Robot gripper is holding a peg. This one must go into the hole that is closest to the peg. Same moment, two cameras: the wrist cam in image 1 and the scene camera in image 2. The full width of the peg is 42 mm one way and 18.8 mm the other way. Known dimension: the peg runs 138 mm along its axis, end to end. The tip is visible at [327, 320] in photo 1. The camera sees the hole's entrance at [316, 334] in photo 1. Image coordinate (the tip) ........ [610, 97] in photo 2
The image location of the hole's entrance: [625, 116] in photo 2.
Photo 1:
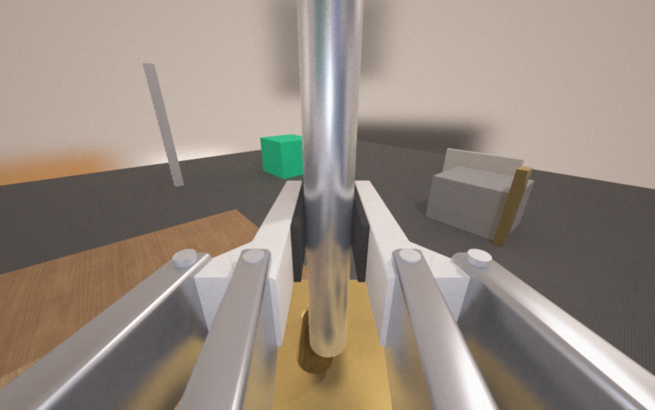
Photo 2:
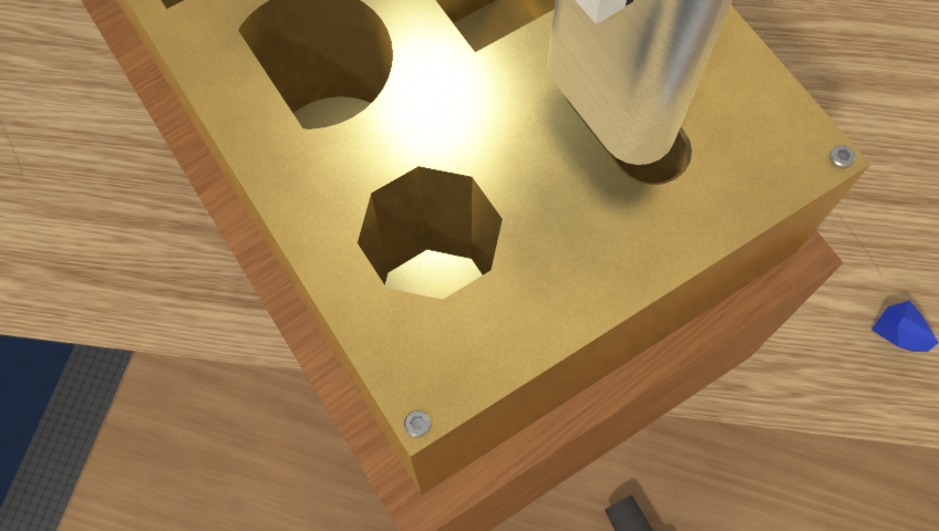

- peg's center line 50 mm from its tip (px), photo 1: [328, 242]
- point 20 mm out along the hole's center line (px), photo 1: [316, 308]
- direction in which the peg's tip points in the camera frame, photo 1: [0.00, 0.92, 0.40]
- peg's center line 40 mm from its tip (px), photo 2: [635, 1]
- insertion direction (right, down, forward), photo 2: [0.00, 0.36, 0.93]
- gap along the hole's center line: 13 mm
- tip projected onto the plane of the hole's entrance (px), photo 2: [603, 123]
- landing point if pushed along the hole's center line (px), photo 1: [327, 336]

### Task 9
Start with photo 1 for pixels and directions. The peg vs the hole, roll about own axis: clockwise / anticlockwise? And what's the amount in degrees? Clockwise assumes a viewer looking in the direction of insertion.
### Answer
0°

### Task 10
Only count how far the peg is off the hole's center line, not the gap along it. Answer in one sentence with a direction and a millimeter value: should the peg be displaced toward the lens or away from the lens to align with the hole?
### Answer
It should be displaced 2 mm away from the lens.

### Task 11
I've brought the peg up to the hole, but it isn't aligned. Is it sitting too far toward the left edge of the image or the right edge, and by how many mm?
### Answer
The right edge, 6 mm

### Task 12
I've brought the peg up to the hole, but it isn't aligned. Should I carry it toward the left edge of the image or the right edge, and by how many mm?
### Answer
The left edge, 6 mm

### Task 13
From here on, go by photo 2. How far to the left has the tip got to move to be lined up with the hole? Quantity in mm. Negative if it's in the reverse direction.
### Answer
-5
